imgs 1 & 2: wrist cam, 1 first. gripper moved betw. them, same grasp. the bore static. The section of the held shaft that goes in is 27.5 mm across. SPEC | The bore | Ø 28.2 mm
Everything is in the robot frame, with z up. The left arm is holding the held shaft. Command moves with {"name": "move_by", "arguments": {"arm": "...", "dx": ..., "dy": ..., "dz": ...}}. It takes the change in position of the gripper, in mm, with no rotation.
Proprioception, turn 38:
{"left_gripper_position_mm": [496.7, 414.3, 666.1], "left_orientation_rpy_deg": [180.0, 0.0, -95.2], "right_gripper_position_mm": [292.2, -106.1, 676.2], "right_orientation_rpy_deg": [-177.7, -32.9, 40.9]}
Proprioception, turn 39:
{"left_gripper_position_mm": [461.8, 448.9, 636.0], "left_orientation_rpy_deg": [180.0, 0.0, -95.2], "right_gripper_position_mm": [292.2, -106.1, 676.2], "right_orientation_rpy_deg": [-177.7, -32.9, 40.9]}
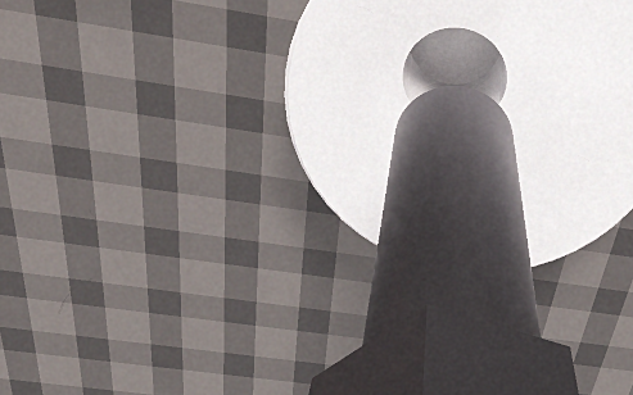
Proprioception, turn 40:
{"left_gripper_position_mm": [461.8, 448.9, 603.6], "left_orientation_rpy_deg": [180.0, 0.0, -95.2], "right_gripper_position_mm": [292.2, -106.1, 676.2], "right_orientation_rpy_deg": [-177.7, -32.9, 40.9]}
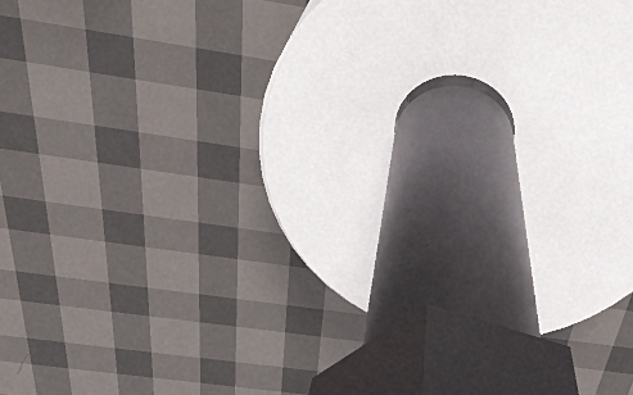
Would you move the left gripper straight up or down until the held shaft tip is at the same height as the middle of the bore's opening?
{"name": "move_by", "arguments": {"arm": "left", "dx": 0.0, "dy": 0.0, "dz": -1.1}}
